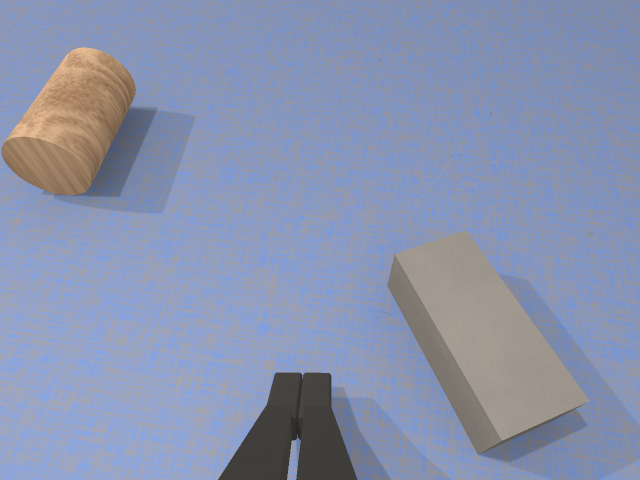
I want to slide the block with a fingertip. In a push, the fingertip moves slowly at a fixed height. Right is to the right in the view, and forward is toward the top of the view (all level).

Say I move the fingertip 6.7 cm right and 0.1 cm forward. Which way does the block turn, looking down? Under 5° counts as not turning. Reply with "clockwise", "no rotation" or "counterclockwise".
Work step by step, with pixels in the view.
The push goes from [302, 383] to [479, 379].
In the view, it goes mostly right.
The center of mass is at [471, 333].
The push's line passes below the center of mass.
Pushing right, below the center of mass, turns it counterclockwise.
Answer: counterclockwise

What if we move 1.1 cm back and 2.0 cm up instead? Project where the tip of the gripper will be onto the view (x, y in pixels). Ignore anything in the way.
[299, 397]
